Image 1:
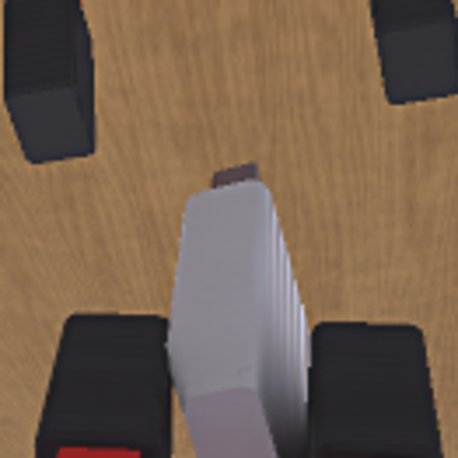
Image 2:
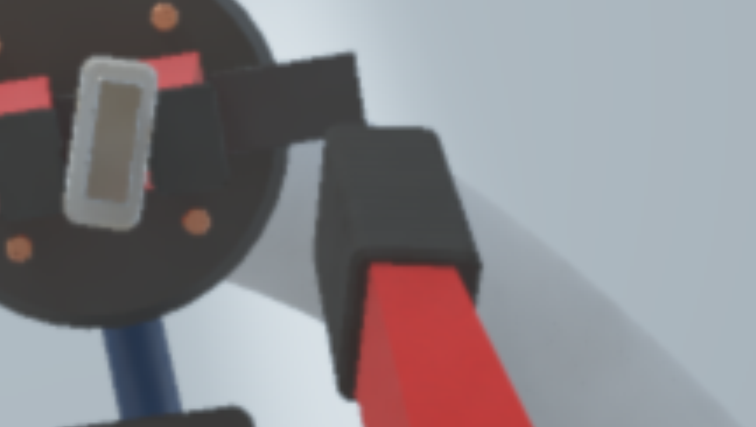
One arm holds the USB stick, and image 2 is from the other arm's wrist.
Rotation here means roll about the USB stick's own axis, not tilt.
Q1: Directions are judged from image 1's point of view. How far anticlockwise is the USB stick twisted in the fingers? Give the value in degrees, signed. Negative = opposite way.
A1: 17
